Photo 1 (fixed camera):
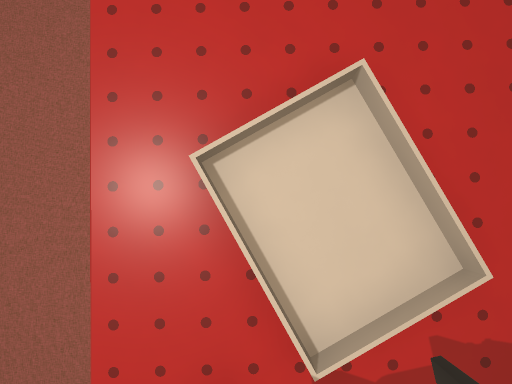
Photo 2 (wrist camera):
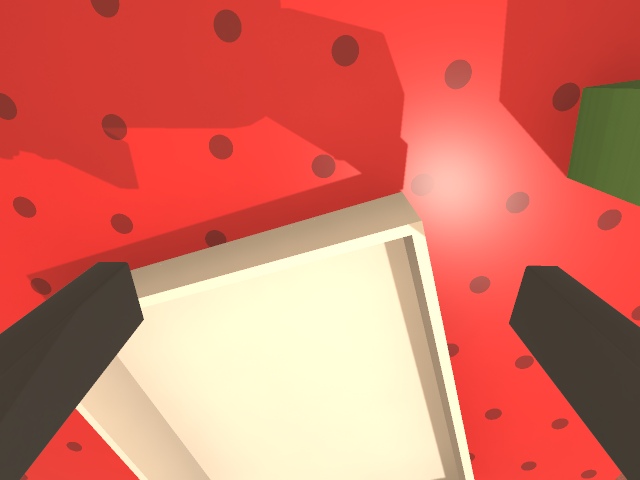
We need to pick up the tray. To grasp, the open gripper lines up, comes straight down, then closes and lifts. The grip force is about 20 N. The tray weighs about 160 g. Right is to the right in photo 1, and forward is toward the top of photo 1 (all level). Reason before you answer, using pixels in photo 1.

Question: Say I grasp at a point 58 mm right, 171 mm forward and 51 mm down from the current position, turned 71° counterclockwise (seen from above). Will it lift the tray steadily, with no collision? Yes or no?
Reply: Open fingertips: (403, 201) and (414, 93)
Their height above the table: 11 mm
Way in: clear.
The fingers overlap it by 20 mm from their tips.
Width at the pads: 26 mm
Once gripped, the pads press on it head-on.
Weight: about 160 g
Center of mass: (333, 215), 79 mm horizontally from the middle of where it's gripped
The pads can hold that.
Answer: Yes
